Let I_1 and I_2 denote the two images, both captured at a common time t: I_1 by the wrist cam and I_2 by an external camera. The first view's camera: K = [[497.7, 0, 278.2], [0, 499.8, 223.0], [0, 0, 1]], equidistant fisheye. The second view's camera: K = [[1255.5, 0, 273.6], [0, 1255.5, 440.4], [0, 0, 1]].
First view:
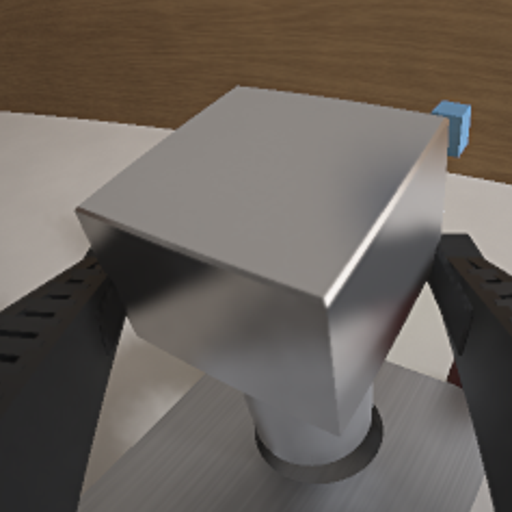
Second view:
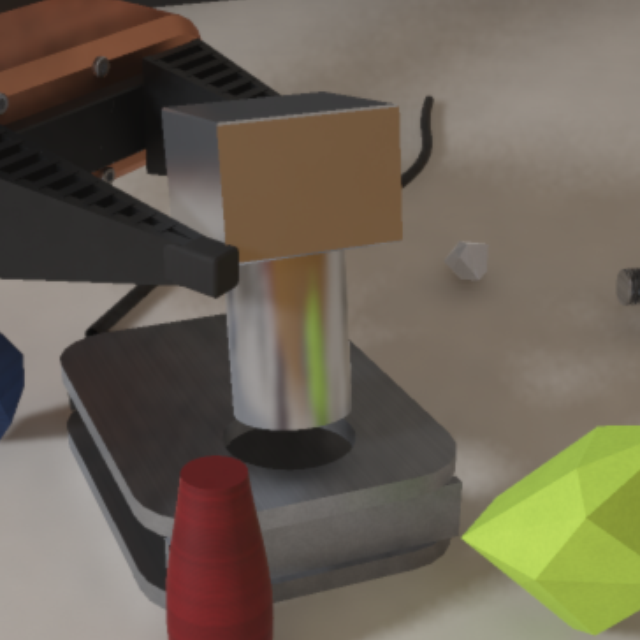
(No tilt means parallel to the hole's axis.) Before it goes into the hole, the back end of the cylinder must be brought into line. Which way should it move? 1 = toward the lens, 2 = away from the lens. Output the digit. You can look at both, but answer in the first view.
2
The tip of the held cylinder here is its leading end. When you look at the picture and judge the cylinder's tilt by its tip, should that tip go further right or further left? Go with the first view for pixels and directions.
The tip should go further left.
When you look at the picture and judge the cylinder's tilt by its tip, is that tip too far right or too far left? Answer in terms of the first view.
The tip is too far right.
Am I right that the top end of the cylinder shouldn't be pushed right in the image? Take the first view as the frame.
No
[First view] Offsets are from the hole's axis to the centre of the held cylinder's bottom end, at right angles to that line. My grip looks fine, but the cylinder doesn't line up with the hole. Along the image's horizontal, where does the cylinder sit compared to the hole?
To the left of it.
